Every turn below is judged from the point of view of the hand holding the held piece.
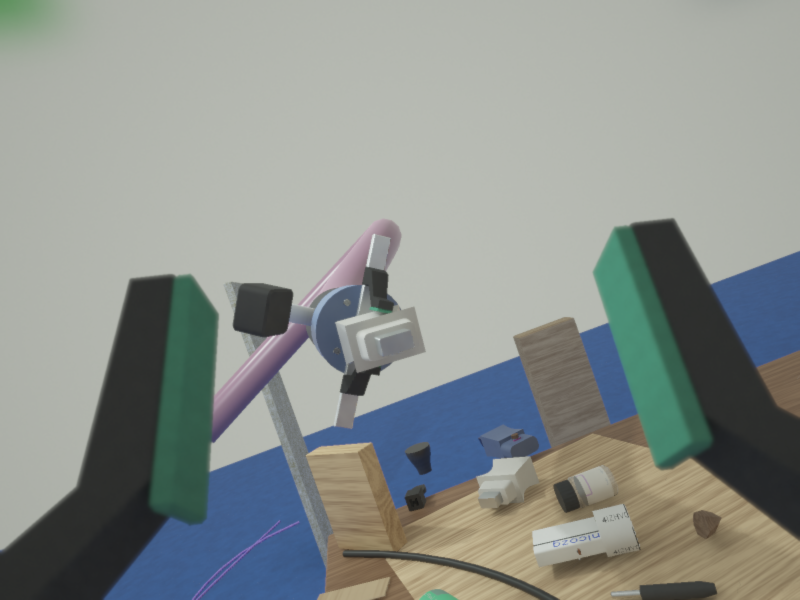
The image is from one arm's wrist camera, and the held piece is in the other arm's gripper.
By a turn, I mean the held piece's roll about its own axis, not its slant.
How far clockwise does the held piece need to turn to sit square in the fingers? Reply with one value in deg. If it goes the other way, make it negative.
-26

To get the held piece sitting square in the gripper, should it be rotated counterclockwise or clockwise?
Counterclockwise
